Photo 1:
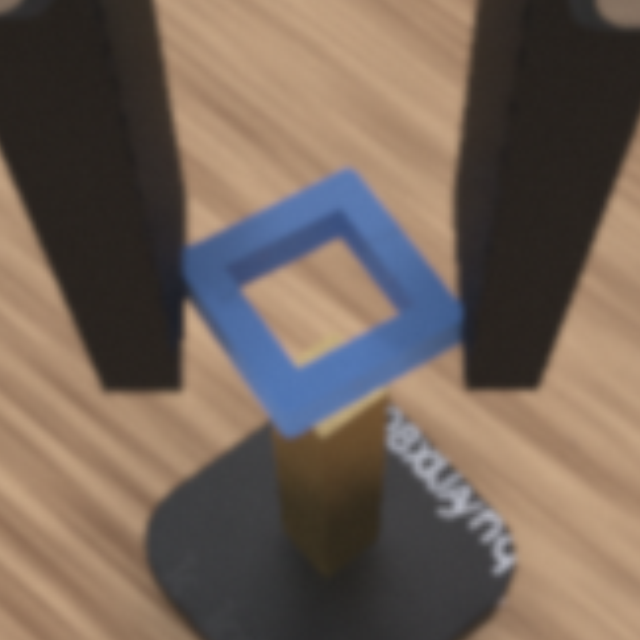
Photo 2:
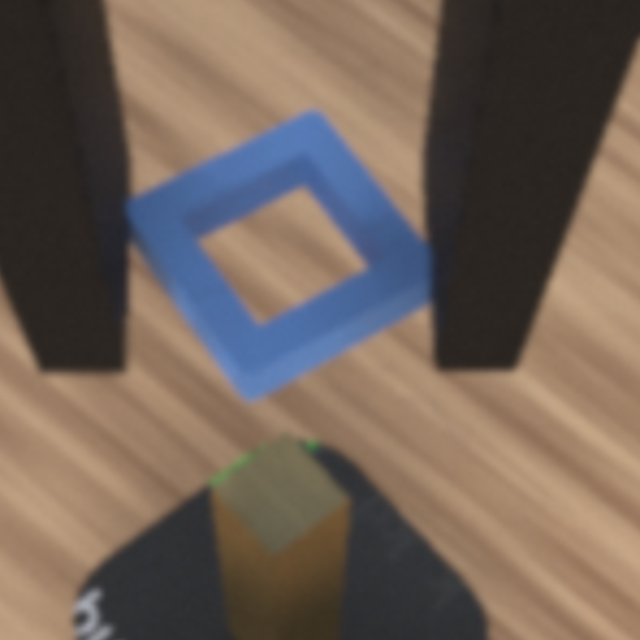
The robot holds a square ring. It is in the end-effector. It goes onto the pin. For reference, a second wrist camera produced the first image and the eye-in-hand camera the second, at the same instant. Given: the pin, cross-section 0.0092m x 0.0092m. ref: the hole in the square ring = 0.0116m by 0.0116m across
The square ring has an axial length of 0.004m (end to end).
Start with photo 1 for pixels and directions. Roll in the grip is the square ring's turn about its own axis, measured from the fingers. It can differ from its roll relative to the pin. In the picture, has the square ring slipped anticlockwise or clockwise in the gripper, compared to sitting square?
anticlockwise

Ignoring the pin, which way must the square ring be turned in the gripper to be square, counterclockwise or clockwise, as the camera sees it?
It must be turned clockwise in the gripper.

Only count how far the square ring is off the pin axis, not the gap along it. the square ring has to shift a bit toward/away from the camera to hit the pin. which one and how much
away, 7.8 mm

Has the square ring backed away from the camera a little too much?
No

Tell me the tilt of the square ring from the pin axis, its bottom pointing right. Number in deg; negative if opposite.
0

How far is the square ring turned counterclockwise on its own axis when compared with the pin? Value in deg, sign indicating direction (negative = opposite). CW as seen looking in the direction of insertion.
-7

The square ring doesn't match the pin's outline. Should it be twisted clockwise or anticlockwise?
anticlockwise
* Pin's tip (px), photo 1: (328, 383)
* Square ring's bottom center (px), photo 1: (320, 314)
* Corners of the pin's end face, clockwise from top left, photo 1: (267, 378), (334, 331), (389, 389), (322, 437)
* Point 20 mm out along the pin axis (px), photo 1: (327, 276)
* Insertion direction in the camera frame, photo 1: [-0.09, 0.39, 0.92]
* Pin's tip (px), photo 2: (280, 492)
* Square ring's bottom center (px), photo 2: (283, 268)
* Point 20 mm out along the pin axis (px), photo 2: (277, 388)
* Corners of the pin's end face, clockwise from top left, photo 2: (210, 486), (287, 430), (349, 498), (273, 556)
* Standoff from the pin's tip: 25.7 mm
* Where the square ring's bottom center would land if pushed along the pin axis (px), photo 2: (285, 418)
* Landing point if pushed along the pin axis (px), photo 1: (323, 449)
